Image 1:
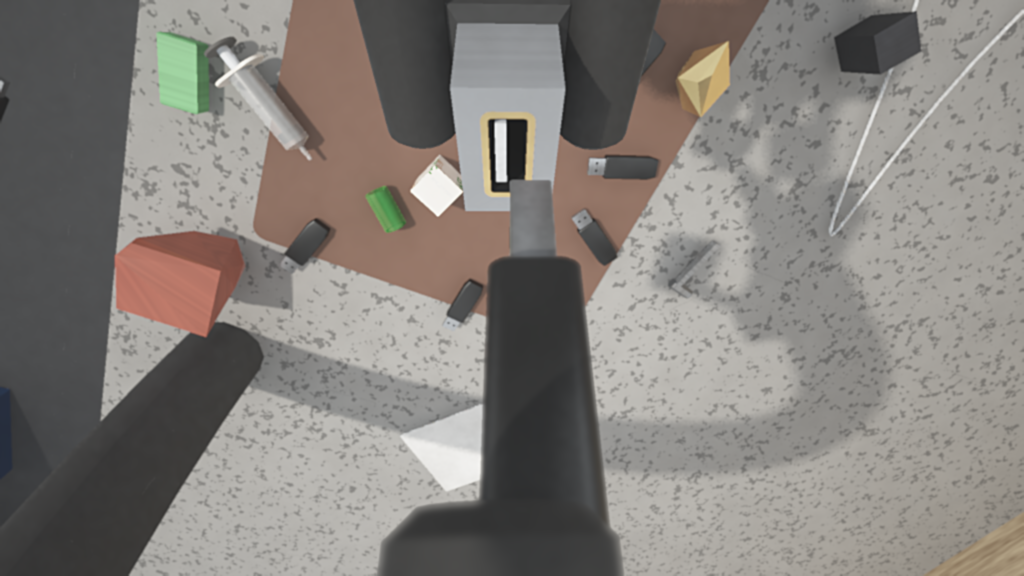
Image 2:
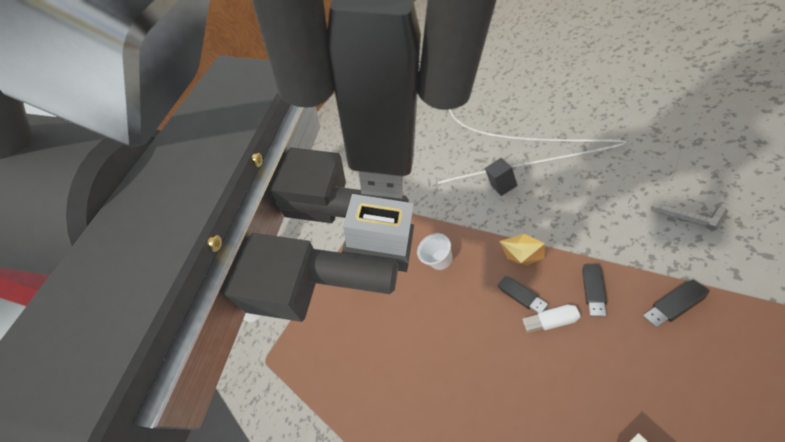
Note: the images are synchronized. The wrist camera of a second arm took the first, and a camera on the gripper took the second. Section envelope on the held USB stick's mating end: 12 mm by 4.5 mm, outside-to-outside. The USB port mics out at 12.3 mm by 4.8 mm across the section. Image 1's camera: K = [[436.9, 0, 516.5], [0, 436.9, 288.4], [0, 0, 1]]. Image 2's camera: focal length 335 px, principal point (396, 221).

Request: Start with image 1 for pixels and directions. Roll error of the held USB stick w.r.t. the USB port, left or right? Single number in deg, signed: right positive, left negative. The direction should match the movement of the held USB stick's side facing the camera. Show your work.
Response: Across its tip, its midline runs from (510, 217) to (547, 217)
Matched to the USB port, that would run from (510, 217) to (547, 217)
So it's rolled about 0°
So: 0
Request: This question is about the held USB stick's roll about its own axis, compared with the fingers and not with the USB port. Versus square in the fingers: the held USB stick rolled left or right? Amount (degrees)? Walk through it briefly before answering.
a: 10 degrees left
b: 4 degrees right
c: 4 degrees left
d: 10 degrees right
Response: Across its tip, its midline runs from (510, 217) to (547, 217)
Square in the fingers, that would run from (510, 219) to (547, 214)
So it's rolled about 10° right
So: d
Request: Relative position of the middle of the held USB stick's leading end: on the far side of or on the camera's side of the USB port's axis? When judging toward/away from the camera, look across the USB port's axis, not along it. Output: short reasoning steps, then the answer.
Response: Image 1: tip at (528, 217), USB port at (507, 158)
Image 2: tip at (382, 190), USB port at (379, 214)
Let g be the gap along the axis, d the offset away from image 1's camera, and s the offset to the right in image 1
s ≈ 2.5 mm
In image 1 it looks 6.7 mm out along the axis: 0.67 g + 0.74 d - 0.02 s = 6.7
In image 2 it looks 1.0 mm across the axis (right is positive): 0.99 d + 0.14 s = 1.0
Solving: g = 9.3 mm, d = 0.7 mm
So: Far side
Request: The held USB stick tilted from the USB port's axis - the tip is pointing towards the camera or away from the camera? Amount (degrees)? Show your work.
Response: Tip at (528, 217)
20 mm back along its center line: (533, 374)
If it were straight, that would be at (534, 378)
The difference has a component of 3.6 px towards the camera
At about 3.67 px/mm, that's 3.6 / 3.67 = 1.0 mm
Its tail end leans asin(1.0 / 20) = 3° that way, so its tip points away from the camera
So: 3 degrees away
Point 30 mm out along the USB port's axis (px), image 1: (507, 383)
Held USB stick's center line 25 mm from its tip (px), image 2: (379, 123)
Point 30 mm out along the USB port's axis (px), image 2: (379, 144)
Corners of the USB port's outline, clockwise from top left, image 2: (361, 205), (399, 211), (397, 224), (358, 218)
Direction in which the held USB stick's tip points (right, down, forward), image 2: [0.00, 0.54, 0.84]
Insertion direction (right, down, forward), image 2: [-0.05, 0.53, 0.84]
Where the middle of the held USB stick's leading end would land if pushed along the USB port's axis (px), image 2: (382, 208)
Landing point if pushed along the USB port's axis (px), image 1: (527, 162)
